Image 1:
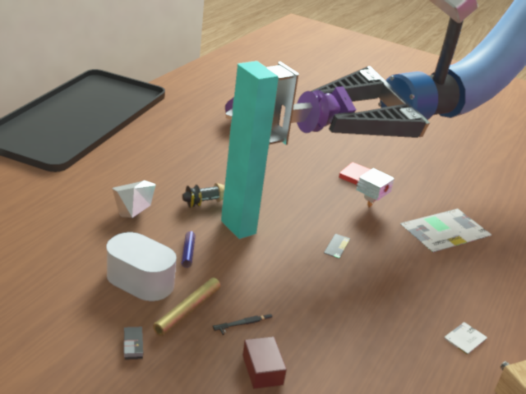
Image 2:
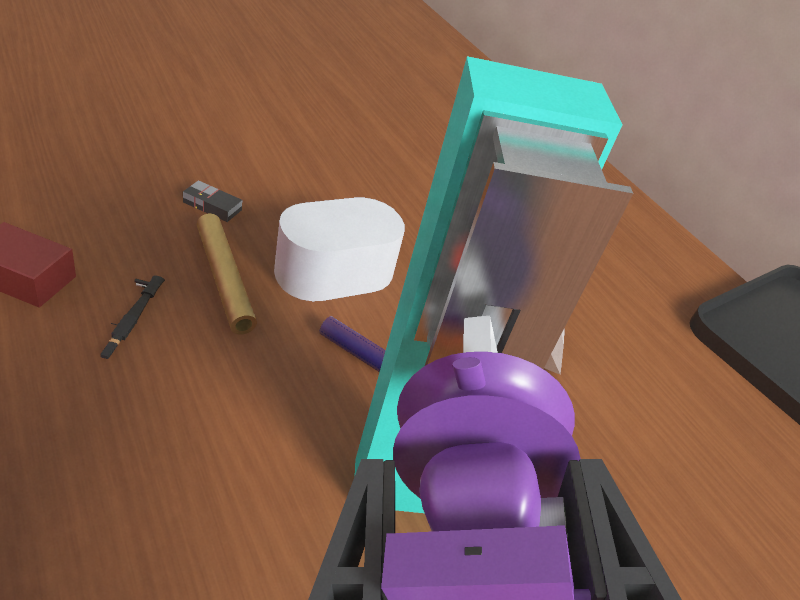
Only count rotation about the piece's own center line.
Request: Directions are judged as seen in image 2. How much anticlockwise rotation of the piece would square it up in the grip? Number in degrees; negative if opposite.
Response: -13
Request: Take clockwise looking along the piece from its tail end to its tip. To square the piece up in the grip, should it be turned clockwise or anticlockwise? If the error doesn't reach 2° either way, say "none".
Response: Clockwise
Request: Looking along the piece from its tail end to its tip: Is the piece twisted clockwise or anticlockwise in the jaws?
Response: Anticlockwise
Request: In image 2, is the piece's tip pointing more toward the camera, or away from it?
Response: Away
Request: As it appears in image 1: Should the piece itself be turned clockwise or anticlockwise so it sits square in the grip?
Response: Anticlockwise
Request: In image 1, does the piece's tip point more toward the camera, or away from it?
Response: Toward
